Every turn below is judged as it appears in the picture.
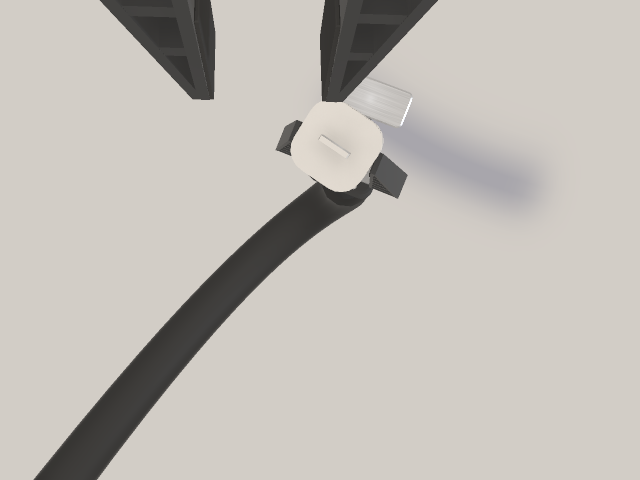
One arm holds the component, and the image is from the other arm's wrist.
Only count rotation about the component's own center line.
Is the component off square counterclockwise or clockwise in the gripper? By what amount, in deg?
Clockwise, 12 degrees
